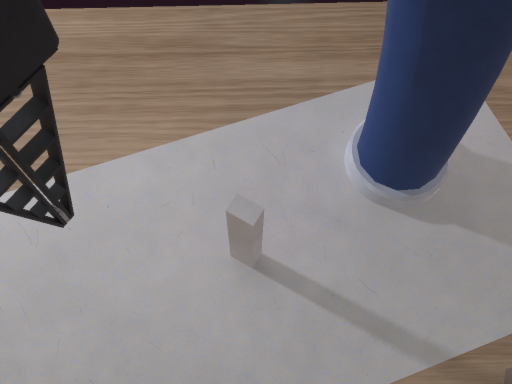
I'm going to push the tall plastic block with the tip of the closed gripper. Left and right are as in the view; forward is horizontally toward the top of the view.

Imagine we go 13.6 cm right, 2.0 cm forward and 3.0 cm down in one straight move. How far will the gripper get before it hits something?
About 10.0 cm
